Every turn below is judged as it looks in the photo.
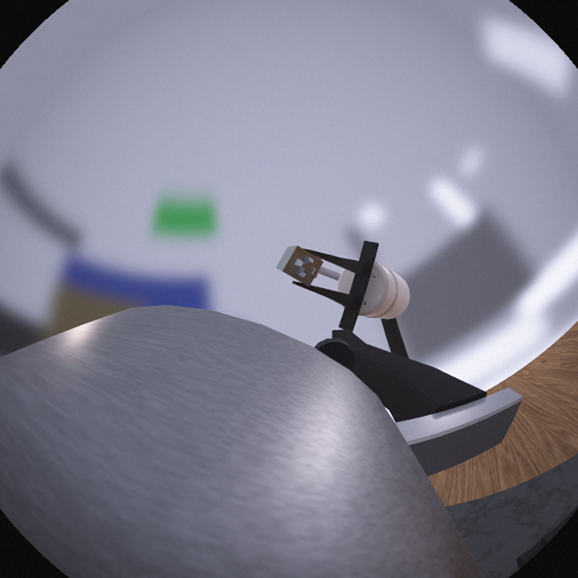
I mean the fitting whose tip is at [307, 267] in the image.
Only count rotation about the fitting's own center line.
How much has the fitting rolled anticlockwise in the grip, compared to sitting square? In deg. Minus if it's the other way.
-14
